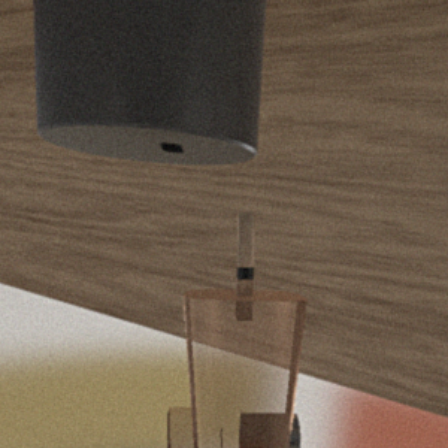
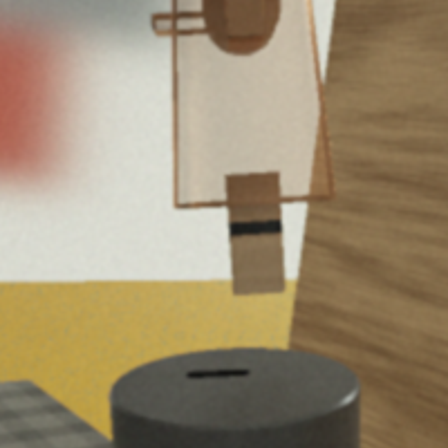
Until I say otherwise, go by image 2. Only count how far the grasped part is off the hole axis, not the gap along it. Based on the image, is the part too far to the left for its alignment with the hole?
No

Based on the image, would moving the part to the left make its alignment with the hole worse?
No

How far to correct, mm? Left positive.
4.5 mm

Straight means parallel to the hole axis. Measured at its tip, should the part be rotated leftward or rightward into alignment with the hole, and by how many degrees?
Leftward, 1.7°

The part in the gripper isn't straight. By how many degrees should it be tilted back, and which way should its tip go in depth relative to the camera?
1.8°, tip away from the camera

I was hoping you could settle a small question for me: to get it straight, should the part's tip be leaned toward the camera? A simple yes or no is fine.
No

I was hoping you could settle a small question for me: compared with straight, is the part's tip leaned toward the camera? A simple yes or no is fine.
Yes

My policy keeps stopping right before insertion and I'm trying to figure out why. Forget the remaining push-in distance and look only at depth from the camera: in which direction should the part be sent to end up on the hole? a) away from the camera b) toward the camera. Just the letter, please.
b
